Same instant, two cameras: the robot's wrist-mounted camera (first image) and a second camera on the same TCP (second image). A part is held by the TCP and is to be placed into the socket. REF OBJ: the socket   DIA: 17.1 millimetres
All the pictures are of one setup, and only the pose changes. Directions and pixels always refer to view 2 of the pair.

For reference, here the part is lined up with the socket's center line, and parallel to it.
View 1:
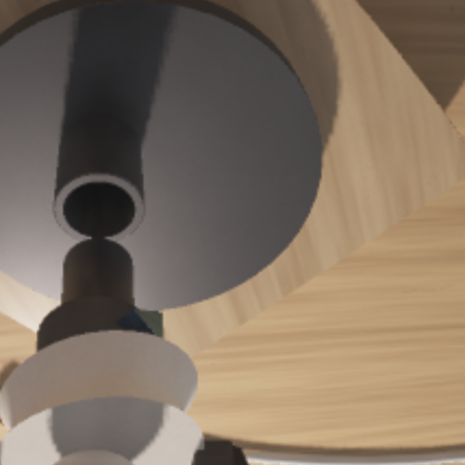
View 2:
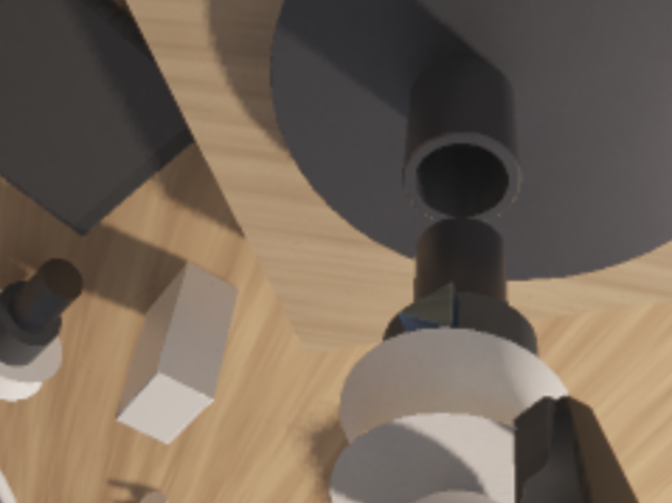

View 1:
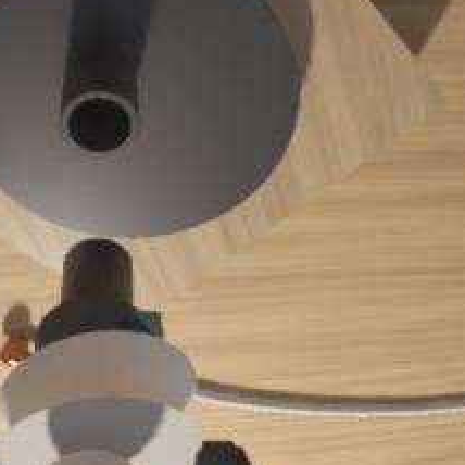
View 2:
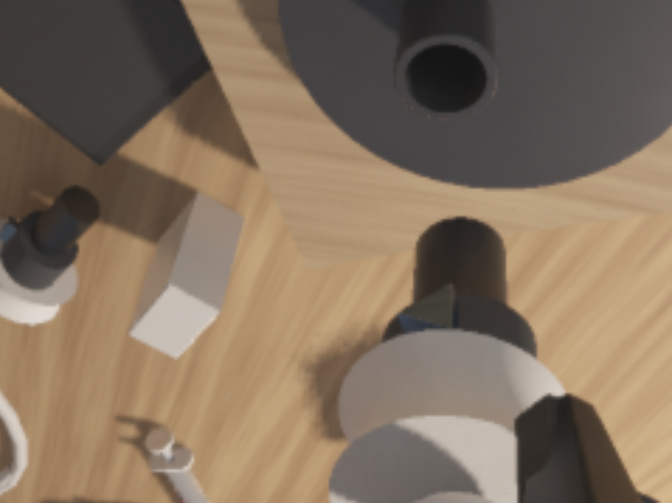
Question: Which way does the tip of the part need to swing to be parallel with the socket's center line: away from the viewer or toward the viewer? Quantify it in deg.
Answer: 0°
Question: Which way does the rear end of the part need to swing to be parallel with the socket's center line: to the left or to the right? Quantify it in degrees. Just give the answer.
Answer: 0°
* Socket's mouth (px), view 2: x=445, y=79
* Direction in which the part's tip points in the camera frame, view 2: [0.03, -0.80, 0.60]
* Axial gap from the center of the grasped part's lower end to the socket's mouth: 51.0 mm
